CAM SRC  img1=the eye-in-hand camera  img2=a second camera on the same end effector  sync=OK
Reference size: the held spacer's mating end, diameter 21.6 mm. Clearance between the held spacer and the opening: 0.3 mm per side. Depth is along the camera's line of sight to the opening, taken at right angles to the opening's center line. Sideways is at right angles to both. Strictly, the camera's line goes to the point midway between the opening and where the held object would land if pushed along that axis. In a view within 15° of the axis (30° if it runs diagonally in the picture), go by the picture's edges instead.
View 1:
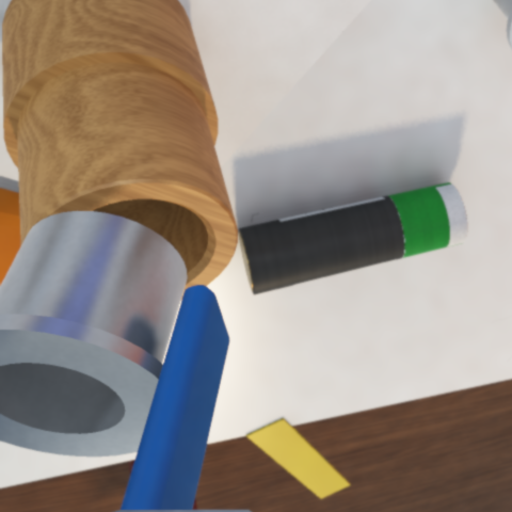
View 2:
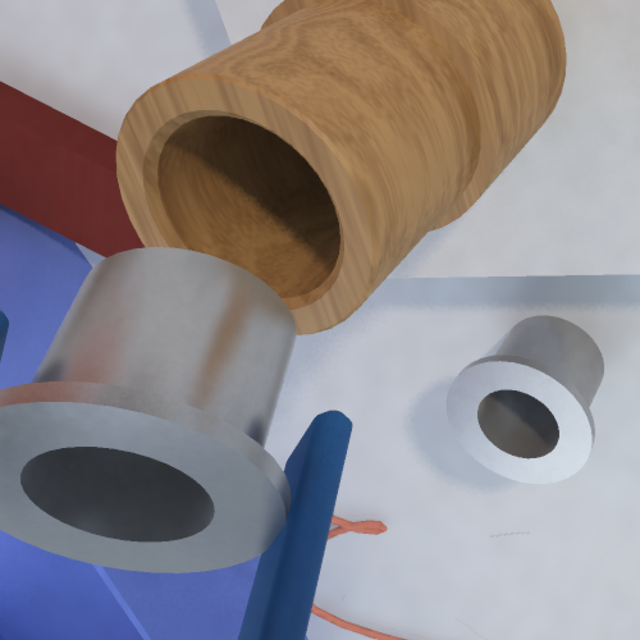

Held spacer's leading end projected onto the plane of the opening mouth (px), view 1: (102, 223)
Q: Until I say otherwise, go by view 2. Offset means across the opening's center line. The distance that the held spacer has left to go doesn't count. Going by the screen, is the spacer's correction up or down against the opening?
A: The correction is up on the screen.
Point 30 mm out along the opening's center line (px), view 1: (164, 425)
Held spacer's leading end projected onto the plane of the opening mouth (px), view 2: (237, 280)
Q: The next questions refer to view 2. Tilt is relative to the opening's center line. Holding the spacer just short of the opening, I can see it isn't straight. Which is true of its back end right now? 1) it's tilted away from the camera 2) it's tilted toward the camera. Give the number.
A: 2
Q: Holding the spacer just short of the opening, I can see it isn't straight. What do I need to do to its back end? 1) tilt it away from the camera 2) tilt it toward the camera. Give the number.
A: 1
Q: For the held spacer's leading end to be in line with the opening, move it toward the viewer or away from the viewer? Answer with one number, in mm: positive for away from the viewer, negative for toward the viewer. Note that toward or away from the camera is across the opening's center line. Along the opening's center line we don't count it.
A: -7
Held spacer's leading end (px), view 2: (191, 319)
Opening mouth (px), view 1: (136, 253)
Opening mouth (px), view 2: (242, 215)
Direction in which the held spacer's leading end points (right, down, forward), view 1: [0.00, -0.71, 0.71]
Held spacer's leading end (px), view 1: (107, 264)
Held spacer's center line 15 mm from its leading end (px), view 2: (142, 440)
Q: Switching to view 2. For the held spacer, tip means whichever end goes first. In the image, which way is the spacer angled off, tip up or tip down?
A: Tip up
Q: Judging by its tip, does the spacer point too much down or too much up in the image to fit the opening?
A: up
